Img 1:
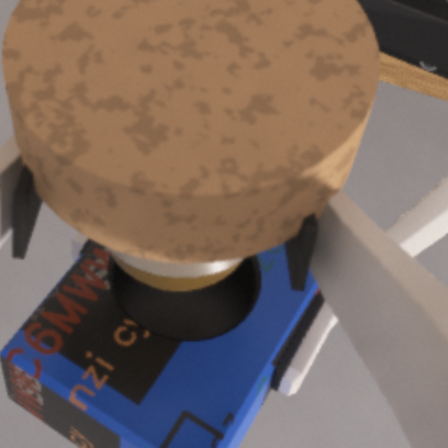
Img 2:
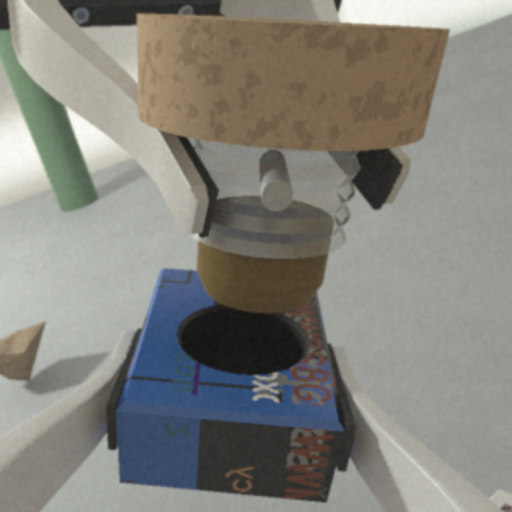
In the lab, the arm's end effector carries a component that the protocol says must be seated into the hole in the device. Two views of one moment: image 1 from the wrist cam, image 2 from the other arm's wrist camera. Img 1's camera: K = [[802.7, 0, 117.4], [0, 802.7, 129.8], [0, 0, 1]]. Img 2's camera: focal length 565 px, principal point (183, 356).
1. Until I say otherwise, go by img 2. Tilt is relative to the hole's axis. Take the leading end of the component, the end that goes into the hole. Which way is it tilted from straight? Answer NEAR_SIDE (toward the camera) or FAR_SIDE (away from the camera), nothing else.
NEAR_SIDE
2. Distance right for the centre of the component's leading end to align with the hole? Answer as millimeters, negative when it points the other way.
-2.2
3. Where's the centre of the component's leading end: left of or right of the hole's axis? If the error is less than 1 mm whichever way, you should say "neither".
right
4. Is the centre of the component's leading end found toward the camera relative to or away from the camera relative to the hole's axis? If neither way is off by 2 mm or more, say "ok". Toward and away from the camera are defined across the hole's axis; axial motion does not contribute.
ok
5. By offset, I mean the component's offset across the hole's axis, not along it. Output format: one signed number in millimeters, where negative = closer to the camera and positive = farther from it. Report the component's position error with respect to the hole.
1.1
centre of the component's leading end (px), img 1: (176, 235)
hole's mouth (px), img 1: (184, 271)
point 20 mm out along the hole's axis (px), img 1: (191, 214)
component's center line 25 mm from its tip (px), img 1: (181, 157)
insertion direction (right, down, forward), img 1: [-0.01, 0.67, 0.75]
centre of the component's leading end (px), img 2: (257, 288)
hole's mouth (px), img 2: (242, 335)
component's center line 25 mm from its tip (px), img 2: (270, 177)
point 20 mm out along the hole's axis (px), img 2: (250, 258)
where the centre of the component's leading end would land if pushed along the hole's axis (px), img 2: (252, 334)
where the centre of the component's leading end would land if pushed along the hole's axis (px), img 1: (172, 269)
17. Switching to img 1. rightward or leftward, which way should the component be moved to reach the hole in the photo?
rightward
